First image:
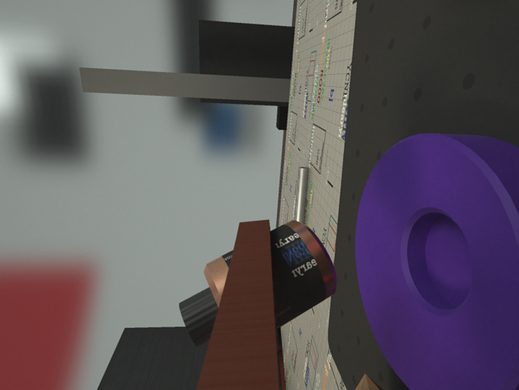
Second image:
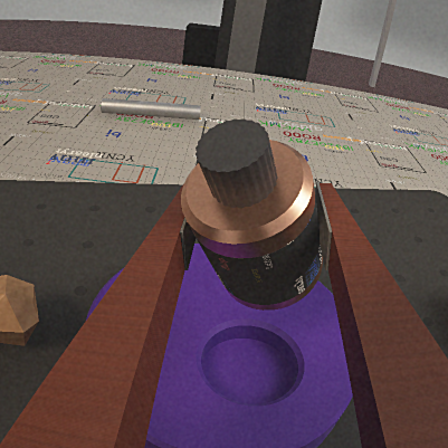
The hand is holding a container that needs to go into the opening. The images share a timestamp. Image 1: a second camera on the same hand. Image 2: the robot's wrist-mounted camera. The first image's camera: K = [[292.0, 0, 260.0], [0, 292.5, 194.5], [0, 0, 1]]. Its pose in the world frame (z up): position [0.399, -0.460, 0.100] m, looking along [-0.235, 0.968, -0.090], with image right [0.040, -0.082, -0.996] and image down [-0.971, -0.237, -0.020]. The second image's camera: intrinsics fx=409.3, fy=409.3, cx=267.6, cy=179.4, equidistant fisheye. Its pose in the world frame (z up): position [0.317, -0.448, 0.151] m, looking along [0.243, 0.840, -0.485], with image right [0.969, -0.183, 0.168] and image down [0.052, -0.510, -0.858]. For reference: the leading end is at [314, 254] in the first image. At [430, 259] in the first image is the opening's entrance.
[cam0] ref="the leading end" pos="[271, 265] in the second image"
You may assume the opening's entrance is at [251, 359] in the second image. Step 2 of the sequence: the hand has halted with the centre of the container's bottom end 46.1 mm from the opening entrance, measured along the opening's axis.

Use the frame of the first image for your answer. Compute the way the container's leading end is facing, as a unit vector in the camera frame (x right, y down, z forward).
[0.88, -0.41, 0.25]

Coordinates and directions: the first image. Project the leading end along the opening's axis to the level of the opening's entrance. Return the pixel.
[424, 254]

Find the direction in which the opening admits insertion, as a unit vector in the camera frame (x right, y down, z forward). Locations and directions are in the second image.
[-0.17, 0.86, 0.48]

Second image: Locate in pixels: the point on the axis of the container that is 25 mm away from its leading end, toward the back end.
[256, 219]

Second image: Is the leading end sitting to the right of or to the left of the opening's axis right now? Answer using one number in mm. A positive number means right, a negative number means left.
-1

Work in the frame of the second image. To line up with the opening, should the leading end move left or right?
Right

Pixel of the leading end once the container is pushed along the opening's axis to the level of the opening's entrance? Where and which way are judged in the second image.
[250, 352]

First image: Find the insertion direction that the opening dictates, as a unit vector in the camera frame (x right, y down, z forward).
[1.00, 0.02, 0.09]

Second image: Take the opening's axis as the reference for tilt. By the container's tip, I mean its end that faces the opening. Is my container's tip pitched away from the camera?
Yes.

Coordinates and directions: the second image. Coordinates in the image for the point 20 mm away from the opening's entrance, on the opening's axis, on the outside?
[259, 327]

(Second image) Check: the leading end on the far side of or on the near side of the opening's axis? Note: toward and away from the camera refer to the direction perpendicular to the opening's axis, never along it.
Far side

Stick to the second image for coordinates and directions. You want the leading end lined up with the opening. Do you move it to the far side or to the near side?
Near side

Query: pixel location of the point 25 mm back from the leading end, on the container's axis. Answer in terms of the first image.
[258, 285]

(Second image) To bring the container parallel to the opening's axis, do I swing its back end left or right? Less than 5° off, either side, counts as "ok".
Right

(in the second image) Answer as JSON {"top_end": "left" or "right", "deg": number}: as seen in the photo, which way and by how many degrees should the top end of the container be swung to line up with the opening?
{"top_end": "right", "deg": 15}

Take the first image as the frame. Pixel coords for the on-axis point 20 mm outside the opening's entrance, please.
[381, 259]
